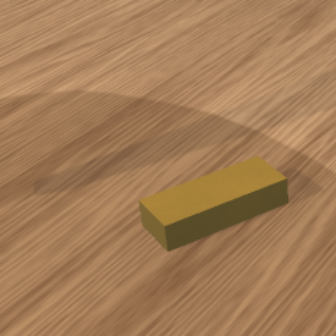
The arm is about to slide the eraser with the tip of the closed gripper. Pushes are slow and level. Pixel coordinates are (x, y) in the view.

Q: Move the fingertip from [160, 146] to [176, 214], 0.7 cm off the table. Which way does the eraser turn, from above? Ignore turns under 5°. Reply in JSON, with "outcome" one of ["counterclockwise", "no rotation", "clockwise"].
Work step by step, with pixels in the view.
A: In the view, it goes mostly down.
The center of mass is at [215, 201].
The push's line passes left of the center of mass.
Pushing down, left of the center of mass, turns it counterclockwise.
Answer: {"outcome": "counterclockwise"}
